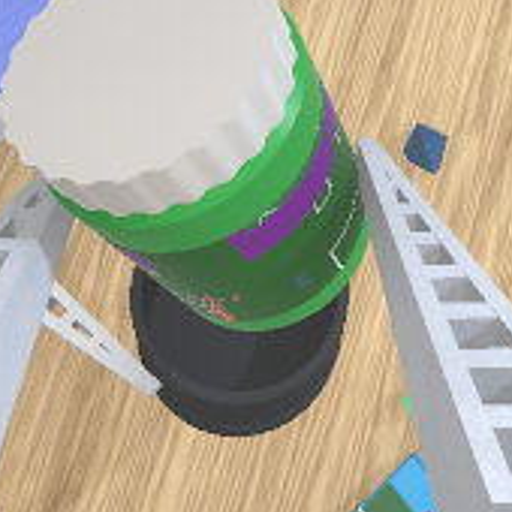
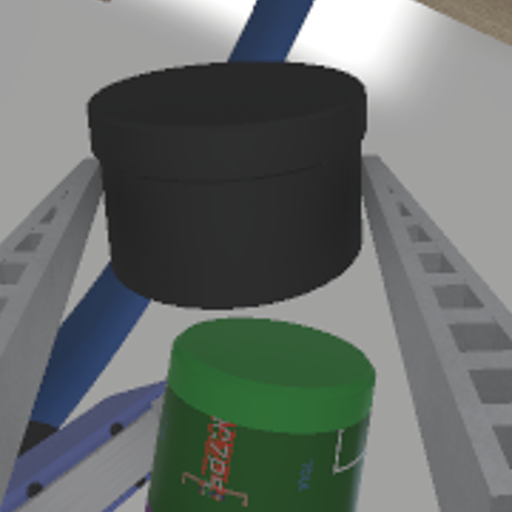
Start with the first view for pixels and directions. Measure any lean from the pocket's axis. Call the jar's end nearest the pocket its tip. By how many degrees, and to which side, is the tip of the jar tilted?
19.7° to the right

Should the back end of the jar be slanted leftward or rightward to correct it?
It should be slanted rightward.

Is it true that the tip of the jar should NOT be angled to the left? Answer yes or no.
no

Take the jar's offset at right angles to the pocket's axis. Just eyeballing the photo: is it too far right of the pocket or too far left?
It's too far right.

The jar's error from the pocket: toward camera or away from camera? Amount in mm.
Away from camera, 5.2 mm.

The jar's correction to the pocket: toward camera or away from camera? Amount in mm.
Toward camera, 5.2 mm.
